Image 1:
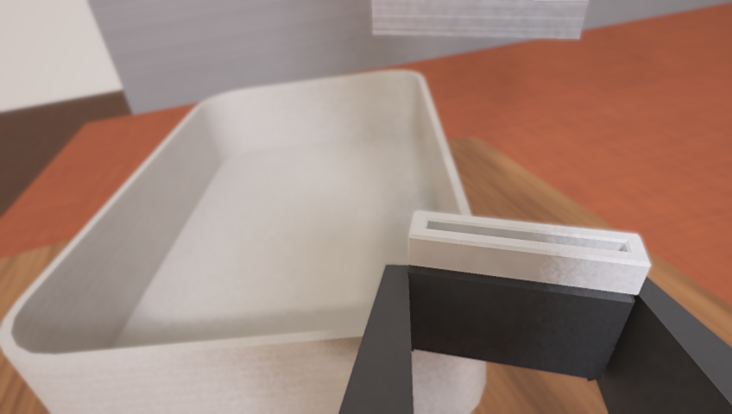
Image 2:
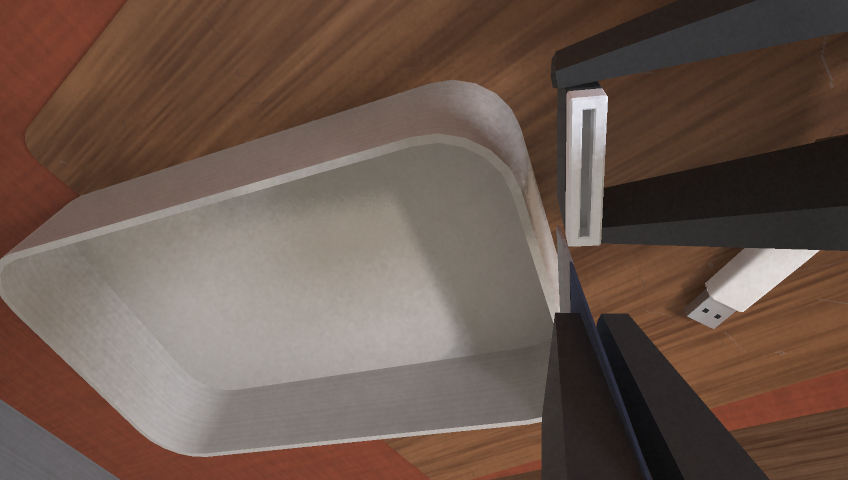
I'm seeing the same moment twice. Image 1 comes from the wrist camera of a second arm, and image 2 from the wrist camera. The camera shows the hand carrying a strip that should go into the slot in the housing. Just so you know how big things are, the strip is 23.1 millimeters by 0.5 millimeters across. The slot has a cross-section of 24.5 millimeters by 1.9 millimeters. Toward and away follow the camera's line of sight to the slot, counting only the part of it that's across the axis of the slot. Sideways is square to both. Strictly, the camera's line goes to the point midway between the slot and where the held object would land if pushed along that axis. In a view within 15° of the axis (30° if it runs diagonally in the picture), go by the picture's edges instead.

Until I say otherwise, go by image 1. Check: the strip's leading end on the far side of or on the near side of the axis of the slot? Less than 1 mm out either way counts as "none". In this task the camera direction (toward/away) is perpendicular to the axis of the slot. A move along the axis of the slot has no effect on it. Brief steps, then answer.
Image 1: tip at [472, 36], slot at [523, 233]
Image 2: tip at [560, 291], slot at [586, 177]
Let g be the gap along the axis, d the offset away from image 1's camera, and s the offset to the right in image 1
s ≈ -9.4 mm
In image 1 it looks 21.1 mm out along the axis: 0.8 g + 0.59 d + 0.06 s = 21.1
In image 2 it looks -9.2 mm across the axis (right is positive): -0.92 d + 0.39 s = -9.2
Solving: g = 22.6 mm, d = 6.0 mm
So: far side

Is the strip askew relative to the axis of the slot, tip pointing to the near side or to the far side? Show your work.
If it were straight, the strip would be seen about 75° from end-on
It's seen about 71° from end-on
Its back end leans 75 - 71 = 4° to the near side, so its tip points to the far side
So: far side

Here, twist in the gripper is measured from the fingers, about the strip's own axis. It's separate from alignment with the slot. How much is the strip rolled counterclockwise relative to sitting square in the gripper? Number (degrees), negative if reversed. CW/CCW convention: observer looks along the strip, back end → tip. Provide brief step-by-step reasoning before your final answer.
Across its tip, its midline runs from [377, 34] to [574, 38]
Square in the fingers, that would run from [379, 29] to [575, 43]
So it's rolled about 8° counterclockwise
So: 8

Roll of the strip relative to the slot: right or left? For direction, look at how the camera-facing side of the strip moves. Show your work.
Across its tip, its midline runs from [377, 34] to [574, 38]
Matched to the slot, that would run from [377, 32] to [575, 39]
So it's rolled about 2° right
So: right

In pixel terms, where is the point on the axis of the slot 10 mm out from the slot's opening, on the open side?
[537, 165]

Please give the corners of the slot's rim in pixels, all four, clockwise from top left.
[428, 218], [625, 240], [628, 250], [426, 227]

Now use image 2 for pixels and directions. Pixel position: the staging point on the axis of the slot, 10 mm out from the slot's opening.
[595, 201]

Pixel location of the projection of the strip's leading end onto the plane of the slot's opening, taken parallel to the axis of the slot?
[549, 224]

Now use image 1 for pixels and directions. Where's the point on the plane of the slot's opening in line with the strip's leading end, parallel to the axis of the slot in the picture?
[455, 198]

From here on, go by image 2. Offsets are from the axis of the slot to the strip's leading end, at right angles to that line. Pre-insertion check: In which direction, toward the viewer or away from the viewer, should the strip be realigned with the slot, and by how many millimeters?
Toward the viewer, 7.3 mm

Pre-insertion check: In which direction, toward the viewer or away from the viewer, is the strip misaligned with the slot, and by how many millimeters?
Away from the viewer, 7.3 mm
